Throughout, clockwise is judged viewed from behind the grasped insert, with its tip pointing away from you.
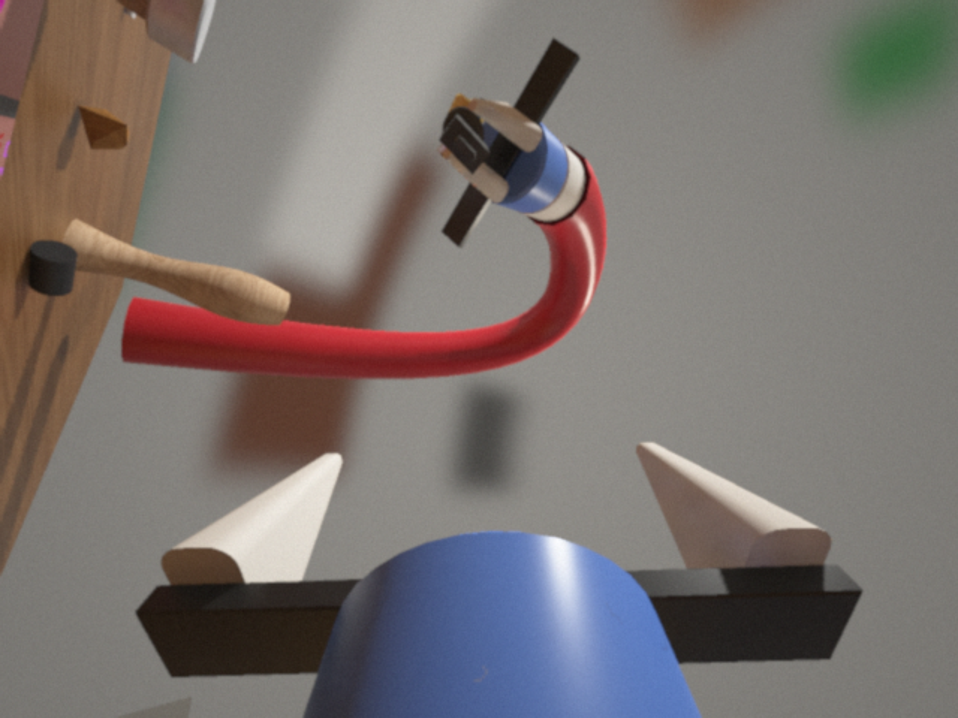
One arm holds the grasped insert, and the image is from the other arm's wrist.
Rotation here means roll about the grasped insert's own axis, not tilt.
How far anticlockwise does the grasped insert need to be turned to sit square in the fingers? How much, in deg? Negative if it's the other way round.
-10.6

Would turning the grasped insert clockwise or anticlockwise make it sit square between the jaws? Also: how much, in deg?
clockwise, 10.6°
